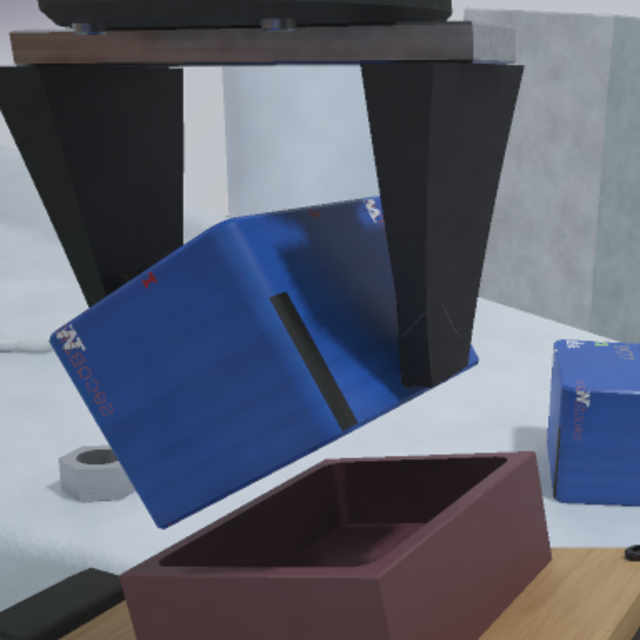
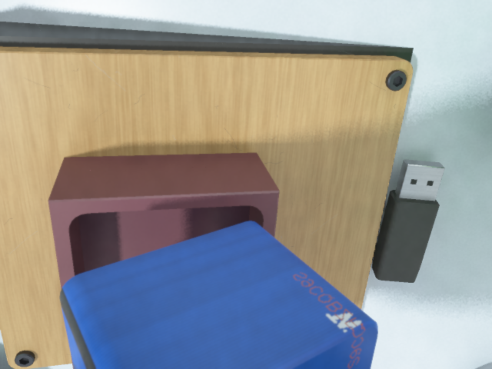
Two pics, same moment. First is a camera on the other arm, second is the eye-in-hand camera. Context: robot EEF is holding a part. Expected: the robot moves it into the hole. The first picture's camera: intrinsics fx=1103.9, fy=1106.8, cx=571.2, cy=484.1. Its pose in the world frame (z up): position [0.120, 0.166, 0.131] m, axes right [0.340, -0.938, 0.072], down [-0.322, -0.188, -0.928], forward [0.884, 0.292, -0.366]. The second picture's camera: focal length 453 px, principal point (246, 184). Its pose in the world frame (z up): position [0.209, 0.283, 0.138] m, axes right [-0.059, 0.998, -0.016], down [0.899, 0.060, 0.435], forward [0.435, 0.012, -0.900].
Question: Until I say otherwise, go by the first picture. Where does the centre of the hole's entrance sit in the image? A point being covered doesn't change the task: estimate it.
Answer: (346, 506)
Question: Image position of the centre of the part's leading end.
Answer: (333, 440)
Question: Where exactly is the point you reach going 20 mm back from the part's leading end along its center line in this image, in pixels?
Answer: (280, 344)
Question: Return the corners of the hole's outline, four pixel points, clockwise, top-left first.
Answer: (147, 566), (329, 462), (514, 455), (370, 567)
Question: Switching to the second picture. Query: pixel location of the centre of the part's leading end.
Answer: (175, 348)
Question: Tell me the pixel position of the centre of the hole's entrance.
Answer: (171, 310)
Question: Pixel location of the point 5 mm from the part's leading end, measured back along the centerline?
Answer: (184, 363)
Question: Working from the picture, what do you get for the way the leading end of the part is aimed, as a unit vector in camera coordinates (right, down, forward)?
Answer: [-0.54, -0.40, 0.74]
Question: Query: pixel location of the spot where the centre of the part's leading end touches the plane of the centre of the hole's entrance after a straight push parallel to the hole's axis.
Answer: (171, 310)
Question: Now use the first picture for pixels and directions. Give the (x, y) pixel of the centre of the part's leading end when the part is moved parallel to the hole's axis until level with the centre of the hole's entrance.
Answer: (346, 506)
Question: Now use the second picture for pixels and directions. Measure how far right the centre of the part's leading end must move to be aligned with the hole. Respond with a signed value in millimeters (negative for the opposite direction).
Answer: 0.0
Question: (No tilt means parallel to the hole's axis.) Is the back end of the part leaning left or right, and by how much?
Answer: Right, 21°
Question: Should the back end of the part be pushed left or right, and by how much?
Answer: Left, 21°
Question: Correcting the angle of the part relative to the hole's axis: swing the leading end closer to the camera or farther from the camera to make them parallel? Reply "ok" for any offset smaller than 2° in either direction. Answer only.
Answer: ok
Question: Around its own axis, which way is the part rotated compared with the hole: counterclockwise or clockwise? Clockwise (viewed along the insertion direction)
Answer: counterclockwise
